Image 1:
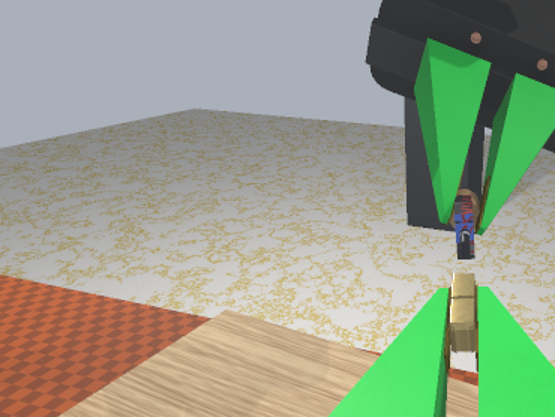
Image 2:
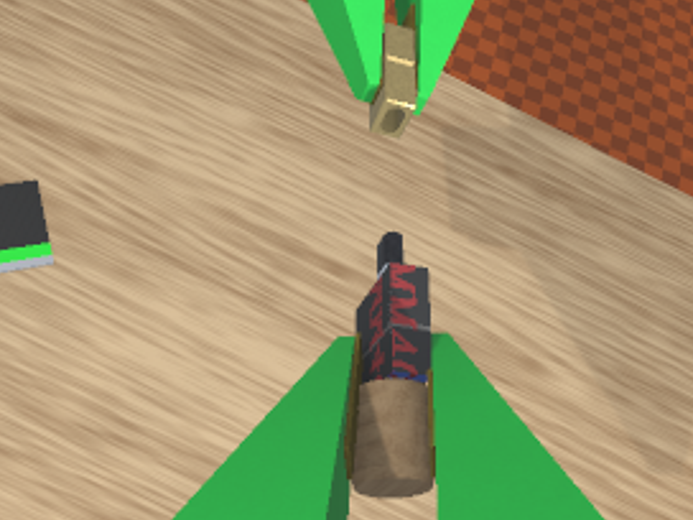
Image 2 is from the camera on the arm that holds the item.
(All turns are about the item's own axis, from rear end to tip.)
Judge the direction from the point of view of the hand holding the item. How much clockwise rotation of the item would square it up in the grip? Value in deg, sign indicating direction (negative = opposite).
-23

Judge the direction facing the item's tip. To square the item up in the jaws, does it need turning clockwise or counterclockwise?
clockwise
